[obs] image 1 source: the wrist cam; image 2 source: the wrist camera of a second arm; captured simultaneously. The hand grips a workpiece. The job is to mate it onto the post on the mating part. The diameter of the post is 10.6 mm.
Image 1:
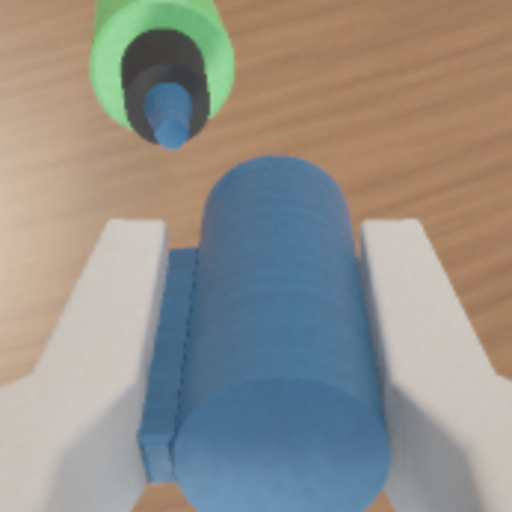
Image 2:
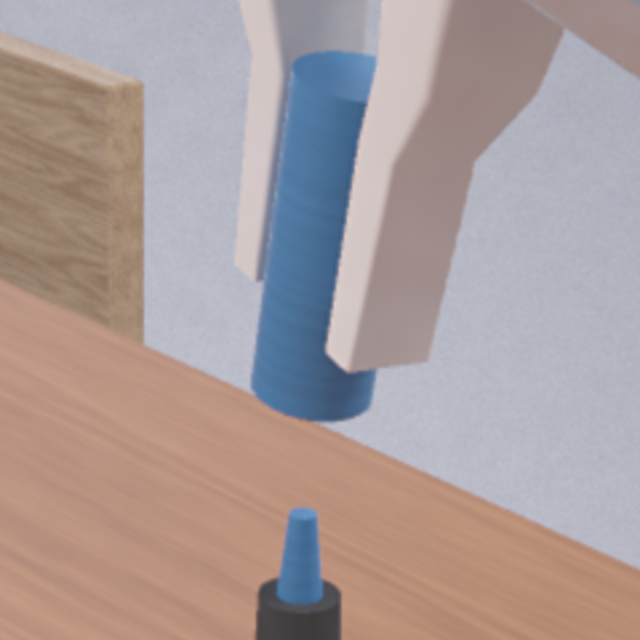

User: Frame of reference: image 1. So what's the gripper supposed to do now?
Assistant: Swing the workpiece's tail end 8° right, pivoting on its leading end. Shift the workpiece 8 mm left and 8 mm closer to the camera. Then guide it straight on.
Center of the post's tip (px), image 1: (172, 134)
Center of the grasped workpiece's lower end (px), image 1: (275, 221)
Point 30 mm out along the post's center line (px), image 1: (192, 263)
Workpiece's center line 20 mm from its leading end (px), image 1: (278, 331)
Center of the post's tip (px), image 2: (303, 513)
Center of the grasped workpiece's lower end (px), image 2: (311, 393)
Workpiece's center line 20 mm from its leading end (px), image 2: (336, 228)
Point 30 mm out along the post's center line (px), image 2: (313, 251)
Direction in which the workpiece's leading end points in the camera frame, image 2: [-0.16, 0.78, 0.61]
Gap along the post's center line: 10 mm
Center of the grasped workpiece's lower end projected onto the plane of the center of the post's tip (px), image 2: (307, 473)
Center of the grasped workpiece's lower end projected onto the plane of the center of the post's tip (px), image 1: (262, 183)
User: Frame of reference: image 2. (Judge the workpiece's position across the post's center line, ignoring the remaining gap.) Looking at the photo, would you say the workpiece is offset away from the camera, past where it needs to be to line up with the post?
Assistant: Yes
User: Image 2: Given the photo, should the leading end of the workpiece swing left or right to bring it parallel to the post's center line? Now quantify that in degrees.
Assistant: 6° right
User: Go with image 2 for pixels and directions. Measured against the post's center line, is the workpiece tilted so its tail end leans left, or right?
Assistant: Right
